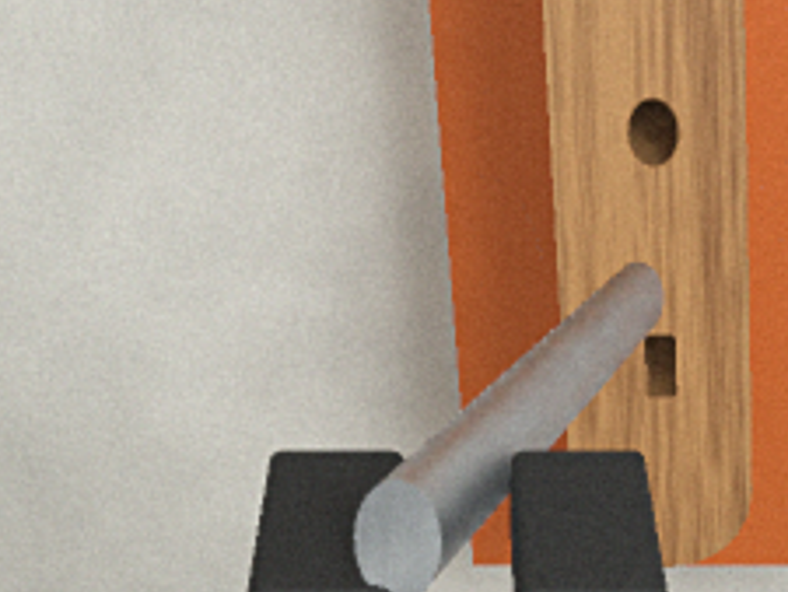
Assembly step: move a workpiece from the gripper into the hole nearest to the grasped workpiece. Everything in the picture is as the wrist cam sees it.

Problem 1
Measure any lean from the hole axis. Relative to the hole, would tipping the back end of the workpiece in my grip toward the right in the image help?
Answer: Yes

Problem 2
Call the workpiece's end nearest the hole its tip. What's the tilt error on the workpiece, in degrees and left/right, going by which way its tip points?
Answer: 10° right

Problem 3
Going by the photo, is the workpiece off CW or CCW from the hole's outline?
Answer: It's off 5° CW.

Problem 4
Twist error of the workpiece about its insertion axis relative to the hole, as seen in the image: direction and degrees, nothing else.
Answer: clockwise 5°

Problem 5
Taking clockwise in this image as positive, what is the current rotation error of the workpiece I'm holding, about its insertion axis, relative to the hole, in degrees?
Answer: +5°

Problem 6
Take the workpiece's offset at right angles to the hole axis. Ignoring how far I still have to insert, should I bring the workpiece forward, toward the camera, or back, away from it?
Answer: I should bring it forward.

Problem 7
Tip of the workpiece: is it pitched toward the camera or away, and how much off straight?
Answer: Away, 8°

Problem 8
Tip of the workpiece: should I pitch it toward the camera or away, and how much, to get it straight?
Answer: Toward, 8°

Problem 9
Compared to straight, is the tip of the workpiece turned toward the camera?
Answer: No
